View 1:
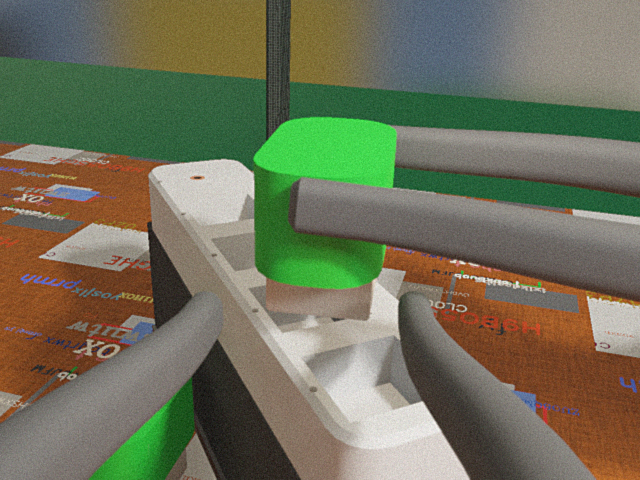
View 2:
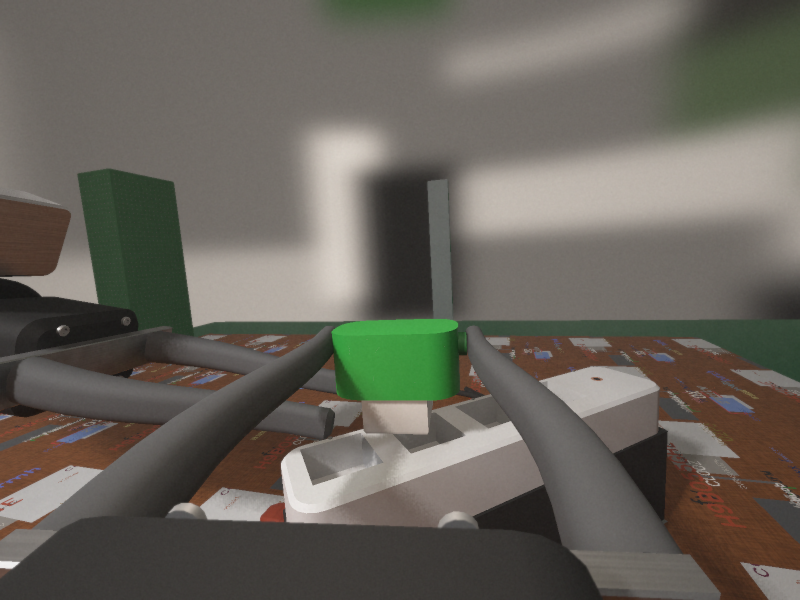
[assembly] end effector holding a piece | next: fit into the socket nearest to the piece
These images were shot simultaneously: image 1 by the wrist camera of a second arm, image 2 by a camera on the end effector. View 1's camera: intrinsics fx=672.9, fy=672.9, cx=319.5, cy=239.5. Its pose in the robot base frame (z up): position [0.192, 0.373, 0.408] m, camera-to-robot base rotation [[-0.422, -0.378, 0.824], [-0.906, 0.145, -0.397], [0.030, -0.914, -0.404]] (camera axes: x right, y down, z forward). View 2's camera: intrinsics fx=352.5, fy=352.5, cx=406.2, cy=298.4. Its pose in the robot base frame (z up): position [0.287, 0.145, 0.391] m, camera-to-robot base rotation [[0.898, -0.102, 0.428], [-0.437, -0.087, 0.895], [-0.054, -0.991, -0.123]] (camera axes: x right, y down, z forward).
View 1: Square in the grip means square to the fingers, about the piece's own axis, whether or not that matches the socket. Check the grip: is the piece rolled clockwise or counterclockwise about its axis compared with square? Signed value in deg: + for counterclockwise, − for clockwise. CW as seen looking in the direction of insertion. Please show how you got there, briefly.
Across its tip, its midline runs from (279,288) to (371,297)
Square in the fingers, that would run from (278,289) to (371,295)
So it's rolled about 5° clockwise
Answer: -5
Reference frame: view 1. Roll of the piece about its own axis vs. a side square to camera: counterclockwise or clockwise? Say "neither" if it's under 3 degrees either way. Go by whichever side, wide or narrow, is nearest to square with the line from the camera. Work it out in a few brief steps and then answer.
Across its tip, its midline runs from (279,288) to (371,297)
Square to the camera, that would run from (278,291) to (371,294)
So it's rolled about 8° clockwise
Answer: Clockwise
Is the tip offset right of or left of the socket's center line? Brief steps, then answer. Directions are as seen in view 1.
Tip at (324,292), socket at (308,300)
Gap along the axis ≈ 9.0 mm
Pushed straight in, it lands at (323,319)
Its miss has a component of 16.3 px right
Scale that way ≈ 3.21 px/mm
Offset = 16.3 / 3.21 = 5.1 mm
Answer: Right
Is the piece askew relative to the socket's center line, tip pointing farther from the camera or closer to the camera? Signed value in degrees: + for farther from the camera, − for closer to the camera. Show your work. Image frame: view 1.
If it were straight, the piece would be seen about 62° from end-on
It's seen about 62° from end-on
Its tail end leans 62 - 62 = 0°
Answer: 0
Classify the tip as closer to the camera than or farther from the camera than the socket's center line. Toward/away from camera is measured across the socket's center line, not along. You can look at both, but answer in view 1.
Closer
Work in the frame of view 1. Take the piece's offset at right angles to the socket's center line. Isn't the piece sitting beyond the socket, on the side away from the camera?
No
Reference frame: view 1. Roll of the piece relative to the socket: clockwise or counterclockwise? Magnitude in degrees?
Clockwise, 34 degrees
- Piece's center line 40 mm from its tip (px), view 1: (329,164)
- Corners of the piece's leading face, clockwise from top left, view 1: (288,268), (375,276), (366,321), (269,310)
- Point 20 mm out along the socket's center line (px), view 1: (309,243)
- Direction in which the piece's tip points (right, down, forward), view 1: [-0.03, 0.91, 0.40]
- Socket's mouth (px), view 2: (424,430)
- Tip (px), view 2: (400,419)
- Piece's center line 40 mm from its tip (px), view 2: (396,338)
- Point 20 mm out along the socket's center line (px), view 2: (422,392)
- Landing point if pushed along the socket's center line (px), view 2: (402,437)
